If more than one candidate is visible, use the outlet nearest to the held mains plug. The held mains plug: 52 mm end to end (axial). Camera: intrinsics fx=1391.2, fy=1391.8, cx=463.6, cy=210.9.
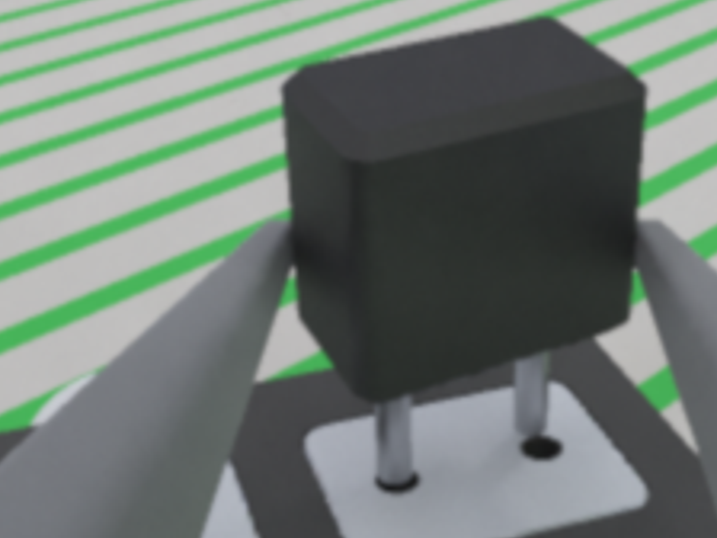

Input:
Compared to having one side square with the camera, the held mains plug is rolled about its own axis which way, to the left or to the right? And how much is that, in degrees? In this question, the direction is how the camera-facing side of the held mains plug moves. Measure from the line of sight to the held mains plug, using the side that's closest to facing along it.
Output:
27 degrees right
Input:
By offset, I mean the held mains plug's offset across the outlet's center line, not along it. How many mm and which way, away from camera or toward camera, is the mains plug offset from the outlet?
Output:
2 mm away from the camera.
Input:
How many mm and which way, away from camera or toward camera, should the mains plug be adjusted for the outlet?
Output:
2 mm toward the camera.
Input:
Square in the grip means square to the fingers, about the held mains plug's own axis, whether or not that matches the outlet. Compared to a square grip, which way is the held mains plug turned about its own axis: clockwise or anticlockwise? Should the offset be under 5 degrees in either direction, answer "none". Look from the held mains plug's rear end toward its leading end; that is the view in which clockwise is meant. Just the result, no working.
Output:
Anticlockwise
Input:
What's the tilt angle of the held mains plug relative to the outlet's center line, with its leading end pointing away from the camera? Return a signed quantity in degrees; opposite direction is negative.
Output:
+5
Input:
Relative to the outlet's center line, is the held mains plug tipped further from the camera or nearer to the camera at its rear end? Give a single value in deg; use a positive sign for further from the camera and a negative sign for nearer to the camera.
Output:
-5
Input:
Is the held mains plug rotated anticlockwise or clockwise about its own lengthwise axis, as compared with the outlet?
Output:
Anticlockwise
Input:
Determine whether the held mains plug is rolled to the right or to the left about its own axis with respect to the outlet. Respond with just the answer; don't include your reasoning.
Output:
Right
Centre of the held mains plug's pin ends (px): (464, 451)
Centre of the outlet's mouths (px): (470, 463)
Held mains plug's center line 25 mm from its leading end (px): (464, 283)
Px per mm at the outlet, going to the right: 8.1
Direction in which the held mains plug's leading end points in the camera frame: [0.00, 0.86, 0.51]
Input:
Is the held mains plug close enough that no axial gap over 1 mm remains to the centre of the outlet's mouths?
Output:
Yes
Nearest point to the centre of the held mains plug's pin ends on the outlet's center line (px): (470, 459)
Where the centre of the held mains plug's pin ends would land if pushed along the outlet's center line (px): (464, 455)
